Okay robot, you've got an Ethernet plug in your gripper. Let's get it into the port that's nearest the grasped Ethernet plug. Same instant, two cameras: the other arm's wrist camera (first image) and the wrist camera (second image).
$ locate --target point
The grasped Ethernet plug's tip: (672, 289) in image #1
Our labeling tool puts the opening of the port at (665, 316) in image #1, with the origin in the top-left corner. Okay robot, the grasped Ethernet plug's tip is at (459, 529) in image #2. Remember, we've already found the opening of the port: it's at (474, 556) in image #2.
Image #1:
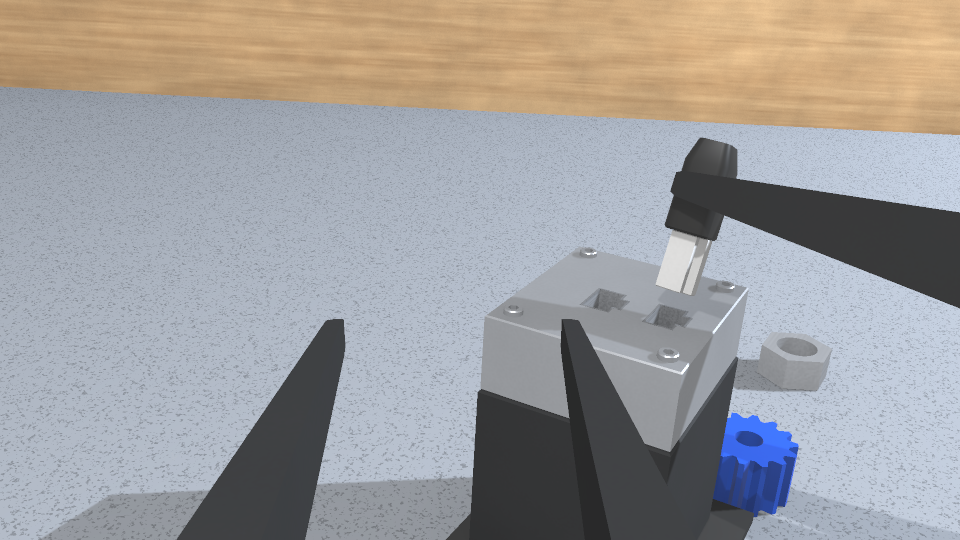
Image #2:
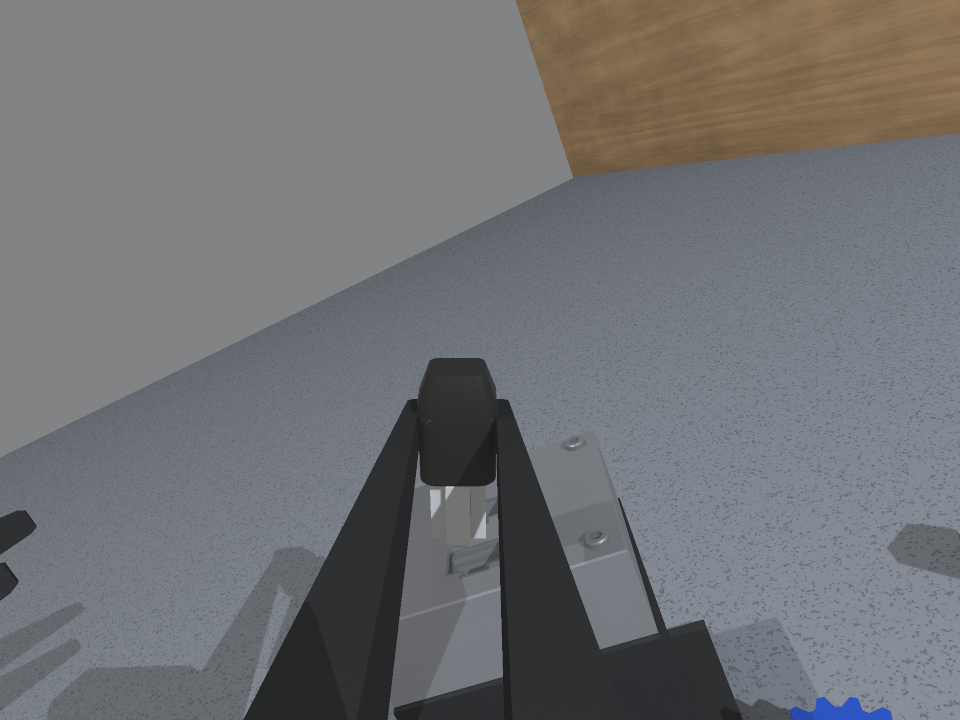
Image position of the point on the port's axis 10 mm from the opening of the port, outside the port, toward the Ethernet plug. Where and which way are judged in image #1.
(670, 282)
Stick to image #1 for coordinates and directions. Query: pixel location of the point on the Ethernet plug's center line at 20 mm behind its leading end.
(696, 215)
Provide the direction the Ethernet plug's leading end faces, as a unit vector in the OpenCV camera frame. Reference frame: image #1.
[-0.28, 0.95, 0.11]
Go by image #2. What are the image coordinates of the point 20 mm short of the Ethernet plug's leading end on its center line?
(458, 450)
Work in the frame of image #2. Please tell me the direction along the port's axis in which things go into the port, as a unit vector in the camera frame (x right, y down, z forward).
[0.35, 0.87, 0.34]
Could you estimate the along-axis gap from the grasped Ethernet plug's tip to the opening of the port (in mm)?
8.3
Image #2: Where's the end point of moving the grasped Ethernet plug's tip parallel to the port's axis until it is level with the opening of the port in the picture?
(472, 559)
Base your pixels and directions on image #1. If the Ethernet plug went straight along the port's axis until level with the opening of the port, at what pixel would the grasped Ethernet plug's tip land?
(668, 318)
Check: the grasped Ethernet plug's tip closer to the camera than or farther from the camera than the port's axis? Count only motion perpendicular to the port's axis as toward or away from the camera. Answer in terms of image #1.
Closer
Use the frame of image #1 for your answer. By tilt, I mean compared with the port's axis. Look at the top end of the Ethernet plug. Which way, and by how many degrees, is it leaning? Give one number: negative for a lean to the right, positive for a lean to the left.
-9°
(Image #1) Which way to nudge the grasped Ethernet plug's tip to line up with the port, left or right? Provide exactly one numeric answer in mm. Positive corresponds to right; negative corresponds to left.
-0.8
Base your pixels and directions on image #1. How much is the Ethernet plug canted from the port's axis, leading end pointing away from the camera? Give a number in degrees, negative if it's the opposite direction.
-19
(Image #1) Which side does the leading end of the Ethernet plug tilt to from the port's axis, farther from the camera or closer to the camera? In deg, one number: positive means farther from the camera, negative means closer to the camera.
-19
